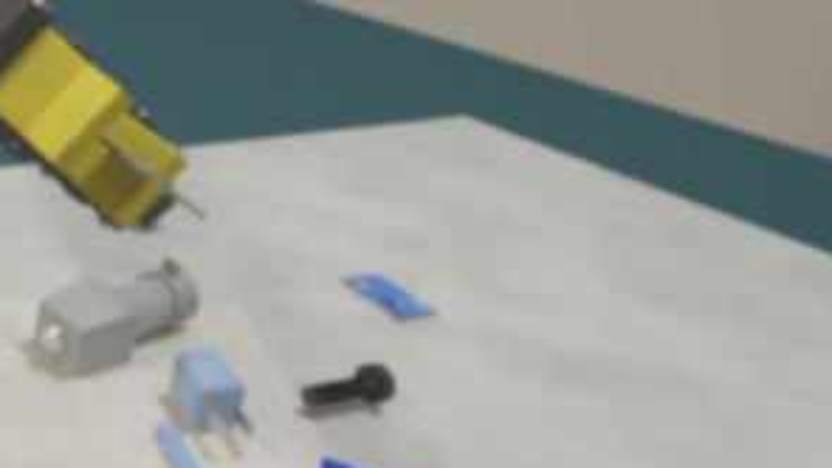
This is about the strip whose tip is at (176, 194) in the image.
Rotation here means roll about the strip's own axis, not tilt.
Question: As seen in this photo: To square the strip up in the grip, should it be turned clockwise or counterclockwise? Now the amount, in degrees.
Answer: 6° clockwise
